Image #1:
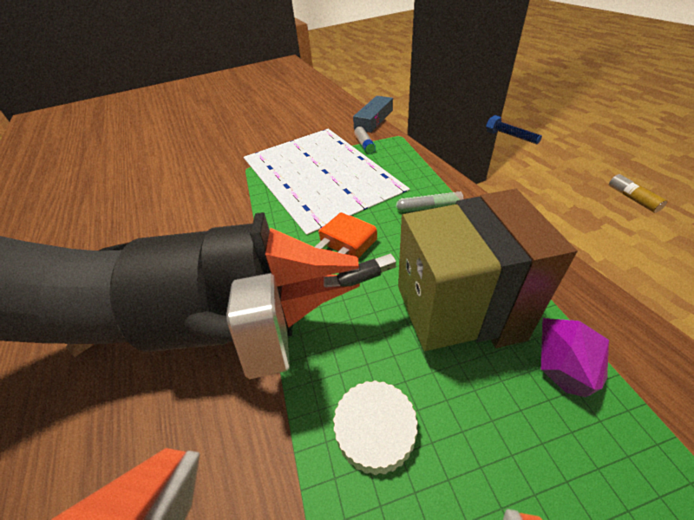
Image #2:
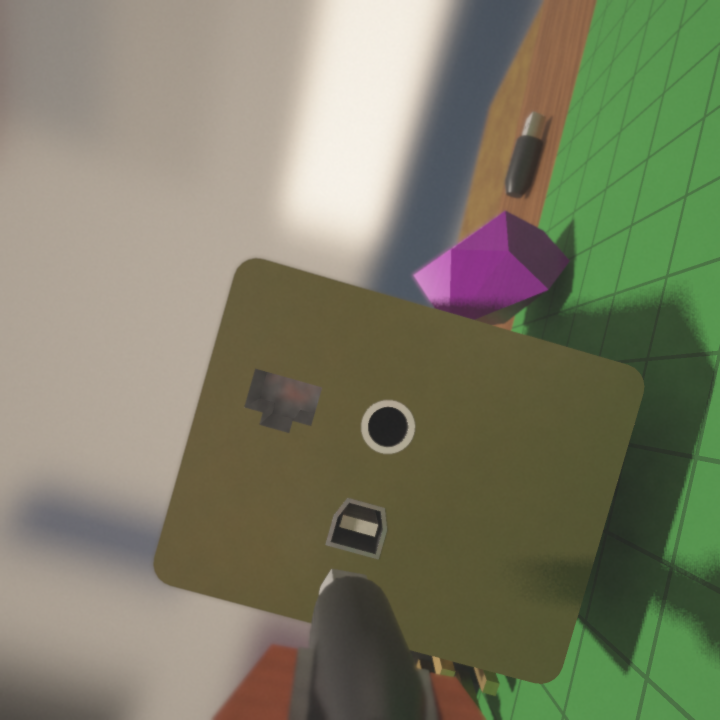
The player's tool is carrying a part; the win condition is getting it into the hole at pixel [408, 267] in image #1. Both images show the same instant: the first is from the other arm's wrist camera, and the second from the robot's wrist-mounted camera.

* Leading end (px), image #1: [393, 261]
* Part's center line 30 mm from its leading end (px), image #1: [352, 275]
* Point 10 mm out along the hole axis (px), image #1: [393, 270]
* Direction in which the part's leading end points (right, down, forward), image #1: [0.92, -0.32, 0.22]
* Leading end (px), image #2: [344, 595]
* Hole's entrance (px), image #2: [359, 527]
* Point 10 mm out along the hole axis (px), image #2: [361, 552]
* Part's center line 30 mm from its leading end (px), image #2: [362, 703]
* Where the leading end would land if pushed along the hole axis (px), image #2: [344, 572]
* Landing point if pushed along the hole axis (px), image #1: [404, 258]

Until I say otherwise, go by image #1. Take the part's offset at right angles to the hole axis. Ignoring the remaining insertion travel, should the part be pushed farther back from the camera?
No.

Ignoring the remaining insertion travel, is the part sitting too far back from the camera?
Yes.

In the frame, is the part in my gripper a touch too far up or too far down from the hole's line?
up

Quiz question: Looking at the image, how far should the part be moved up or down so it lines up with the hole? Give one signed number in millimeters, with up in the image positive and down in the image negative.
-6.4 mm

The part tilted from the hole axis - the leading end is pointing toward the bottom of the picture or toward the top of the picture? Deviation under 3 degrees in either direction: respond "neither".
Up

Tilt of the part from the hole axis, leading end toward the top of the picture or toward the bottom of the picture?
Up

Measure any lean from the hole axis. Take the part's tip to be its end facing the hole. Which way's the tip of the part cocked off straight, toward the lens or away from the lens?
Away

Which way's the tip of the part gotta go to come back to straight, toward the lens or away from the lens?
Toward

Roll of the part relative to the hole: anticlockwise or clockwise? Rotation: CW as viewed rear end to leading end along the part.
Anticlockwise

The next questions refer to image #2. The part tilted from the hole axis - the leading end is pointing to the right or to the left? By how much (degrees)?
Left, 3 degrees

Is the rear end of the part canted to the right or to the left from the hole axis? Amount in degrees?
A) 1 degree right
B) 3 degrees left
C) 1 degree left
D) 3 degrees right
D

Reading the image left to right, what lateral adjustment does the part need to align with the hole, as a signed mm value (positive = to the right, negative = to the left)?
+2.9 mm

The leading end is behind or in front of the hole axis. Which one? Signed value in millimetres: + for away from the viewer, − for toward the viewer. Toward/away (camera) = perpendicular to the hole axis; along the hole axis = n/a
7.7

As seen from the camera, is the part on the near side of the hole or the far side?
far
